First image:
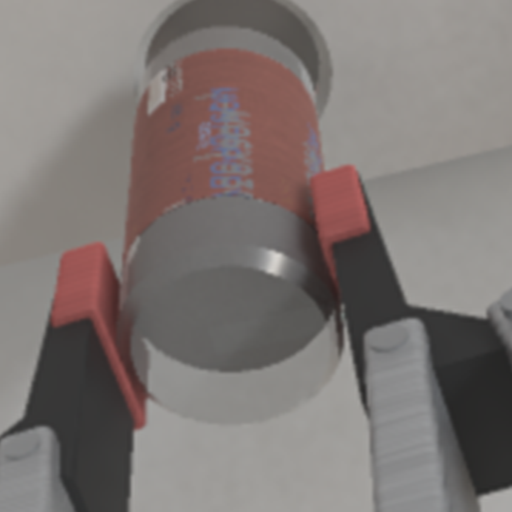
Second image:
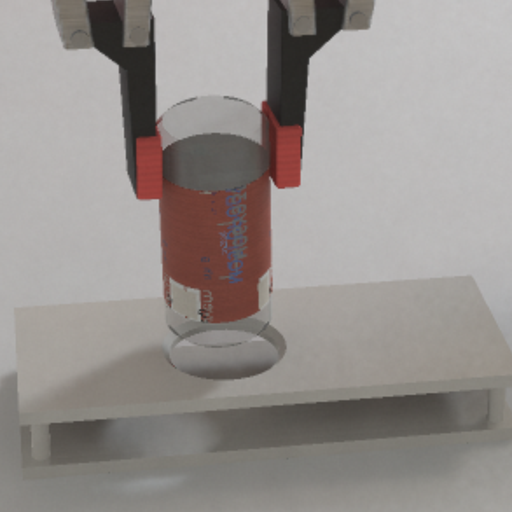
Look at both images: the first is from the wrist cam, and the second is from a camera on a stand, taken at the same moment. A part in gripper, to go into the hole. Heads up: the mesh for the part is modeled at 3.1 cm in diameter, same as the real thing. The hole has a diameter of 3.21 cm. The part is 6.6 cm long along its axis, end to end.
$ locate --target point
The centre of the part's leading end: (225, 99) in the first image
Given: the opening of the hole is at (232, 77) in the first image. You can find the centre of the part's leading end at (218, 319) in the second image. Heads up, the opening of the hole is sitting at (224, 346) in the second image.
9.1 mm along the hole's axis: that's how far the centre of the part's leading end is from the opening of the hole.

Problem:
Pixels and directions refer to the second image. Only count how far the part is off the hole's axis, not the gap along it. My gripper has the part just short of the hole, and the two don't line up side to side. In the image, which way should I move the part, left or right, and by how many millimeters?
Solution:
Right, 1.5 mm

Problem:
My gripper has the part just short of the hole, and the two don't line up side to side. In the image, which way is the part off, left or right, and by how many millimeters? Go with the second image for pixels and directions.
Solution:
Left, 1.5 mm

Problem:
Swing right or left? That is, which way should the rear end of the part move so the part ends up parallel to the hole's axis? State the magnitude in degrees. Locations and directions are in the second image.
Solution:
1° right

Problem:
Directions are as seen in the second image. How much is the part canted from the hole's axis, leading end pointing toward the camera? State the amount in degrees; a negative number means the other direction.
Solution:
-5

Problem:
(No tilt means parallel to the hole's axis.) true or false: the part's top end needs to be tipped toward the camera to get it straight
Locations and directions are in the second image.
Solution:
false

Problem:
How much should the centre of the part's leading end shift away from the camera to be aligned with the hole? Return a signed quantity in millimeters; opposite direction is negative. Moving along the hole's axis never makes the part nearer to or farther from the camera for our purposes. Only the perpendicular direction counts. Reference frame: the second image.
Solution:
0.0
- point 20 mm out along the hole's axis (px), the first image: (235, 125)
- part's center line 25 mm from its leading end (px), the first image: (227, 178)
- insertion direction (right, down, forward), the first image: [0.02, -0.35, 0.94]
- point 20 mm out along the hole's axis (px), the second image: (223, 285)
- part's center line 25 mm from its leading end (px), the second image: (216, 246)
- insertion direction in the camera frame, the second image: [0.00, 0.92, 0.39]
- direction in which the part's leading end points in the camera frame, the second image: [0.02, 0.88, 0.48]
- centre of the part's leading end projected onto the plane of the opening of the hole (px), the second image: (219, 346)
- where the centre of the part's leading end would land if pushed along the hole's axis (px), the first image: (224, 78)

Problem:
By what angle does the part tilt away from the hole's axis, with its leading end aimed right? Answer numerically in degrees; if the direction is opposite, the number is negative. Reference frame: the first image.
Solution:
1
